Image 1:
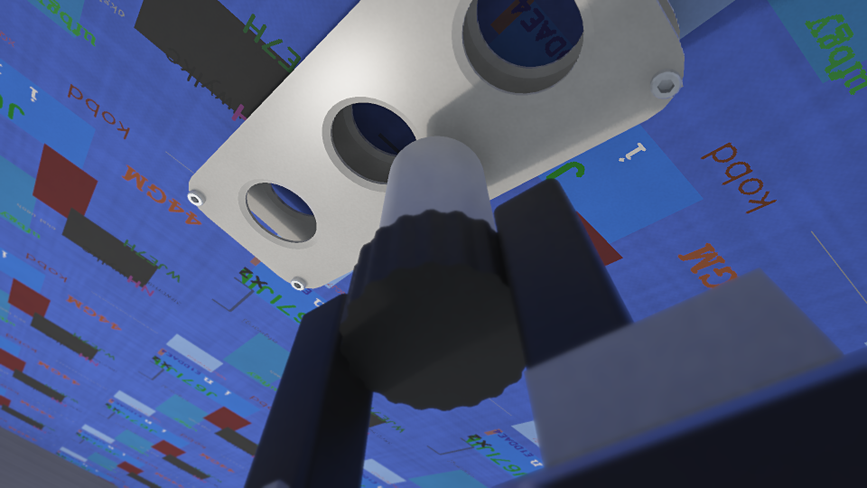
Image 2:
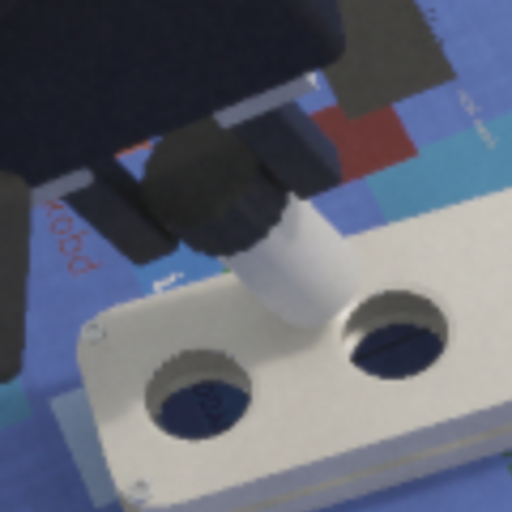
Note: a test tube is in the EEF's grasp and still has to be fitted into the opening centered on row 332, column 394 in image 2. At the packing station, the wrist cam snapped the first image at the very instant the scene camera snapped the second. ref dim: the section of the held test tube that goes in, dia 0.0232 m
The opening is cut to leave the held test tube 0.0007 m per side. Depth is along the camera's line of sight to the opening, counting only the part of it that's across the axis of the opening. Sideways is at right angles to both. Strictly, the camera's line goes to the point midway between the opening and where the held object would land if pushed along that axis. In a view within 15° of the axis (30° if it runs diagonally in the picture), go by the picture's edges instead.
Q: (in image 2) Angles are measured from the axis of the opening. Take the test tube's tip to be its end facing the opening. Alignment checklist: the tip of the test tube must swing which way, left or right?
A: left
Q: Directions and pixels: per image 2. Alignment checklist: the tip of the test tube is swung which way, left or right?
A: right
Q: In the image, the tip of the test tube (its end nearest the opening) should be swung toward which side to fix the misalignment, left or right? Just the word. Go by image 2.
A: left
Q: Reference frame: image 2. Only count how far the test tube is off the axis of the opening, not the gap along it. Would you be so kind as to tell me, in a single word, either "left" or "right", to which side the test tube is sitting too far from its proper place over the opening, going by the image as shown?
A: left
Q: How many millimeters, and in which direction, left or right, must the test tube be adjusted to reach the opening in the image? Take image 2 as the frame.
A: 15.7 mm, right
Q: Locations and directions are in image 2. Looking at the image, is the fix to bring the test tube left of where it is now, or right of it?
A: The fix is to bring it right.
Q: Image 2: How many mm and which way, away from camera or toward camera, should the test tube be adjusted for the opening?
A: 11.6 mm toward the camera.
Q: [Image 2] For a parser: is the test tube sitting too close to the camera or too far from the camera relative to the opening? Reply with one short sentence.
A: It is too far from the camera.
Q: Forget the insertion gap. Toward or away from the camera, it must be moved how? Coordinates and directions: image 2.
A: Toward the camera
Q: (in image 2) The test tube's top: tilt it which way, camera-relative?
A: Away from the camera.
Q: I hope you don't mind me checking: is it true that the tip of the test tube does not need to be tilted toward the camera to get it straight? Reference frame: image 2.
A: No
